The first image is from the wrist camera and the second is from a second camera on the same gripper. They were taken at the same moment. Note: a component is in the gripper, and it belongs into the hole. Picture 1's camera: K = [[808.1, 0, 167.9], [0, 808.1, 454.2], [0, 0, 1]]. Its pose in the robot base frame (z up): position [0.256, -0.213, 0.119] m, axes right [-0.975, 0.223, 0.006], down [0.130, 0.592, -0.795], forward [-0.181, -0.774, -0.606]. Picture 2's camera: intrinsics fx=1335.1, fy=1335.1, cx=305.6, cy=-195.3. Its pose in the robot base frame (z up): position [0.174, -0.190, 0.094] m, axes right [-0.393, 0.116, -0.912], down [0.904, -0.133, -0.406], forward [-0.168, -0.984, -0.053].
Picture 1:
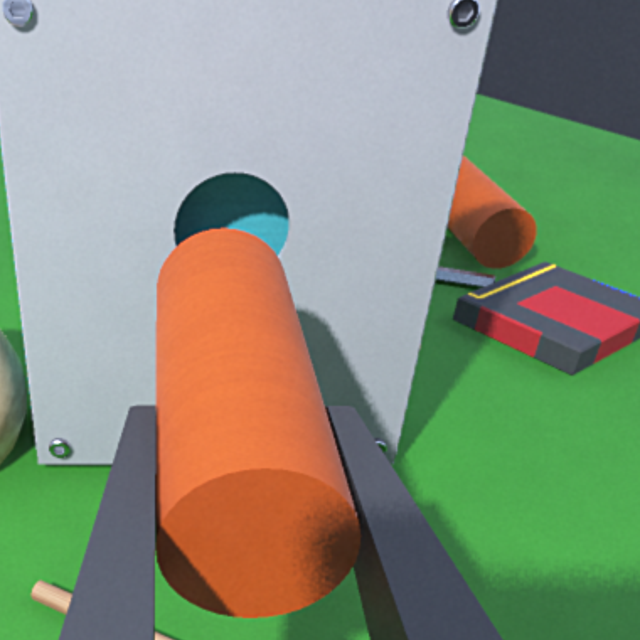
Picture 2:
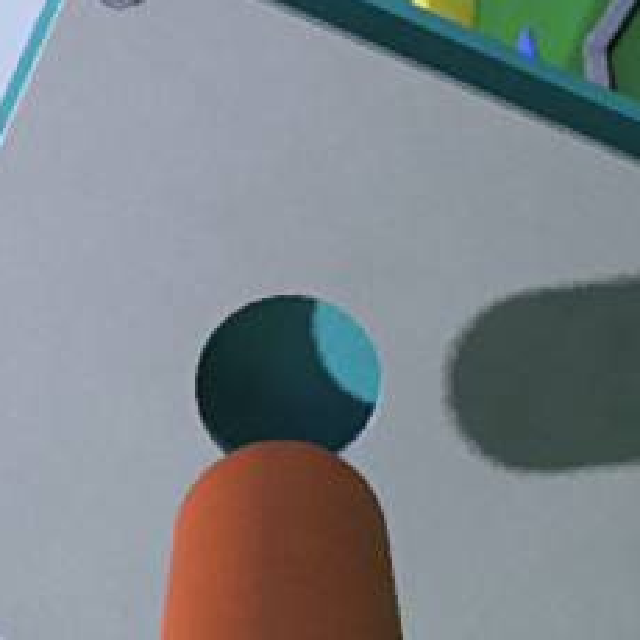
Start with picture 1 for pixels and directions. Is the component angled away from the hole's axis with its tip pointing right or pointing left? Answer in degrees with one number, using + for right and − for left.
0
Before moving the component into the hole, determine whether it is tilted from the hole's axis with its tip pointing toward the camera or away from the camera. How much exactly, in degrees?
0 degrees
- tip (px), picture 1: [221, 291]
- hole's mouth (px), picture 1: [231, 230]
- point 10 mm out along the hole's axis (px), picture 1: [235, 252]
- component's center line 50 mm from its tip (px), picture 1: [247, 479]
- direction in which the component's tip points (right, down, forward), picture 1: [-0.01, -0.60, 0.80]
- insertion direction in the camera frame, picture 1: [-0.01, -0.61, 0.80]
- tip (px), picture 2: [280, 545]
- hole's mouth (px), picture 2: [288, 385]
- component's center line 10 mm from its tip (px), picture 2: [281, 611]
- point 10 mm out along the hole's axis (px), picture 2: [289, 430]
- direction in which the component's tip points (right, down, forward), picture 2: [-0.03, -0.06, 1.00]
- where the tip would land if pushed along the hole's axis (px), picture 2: [278, 413]
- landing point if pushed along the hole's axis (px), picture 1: [213, 232]
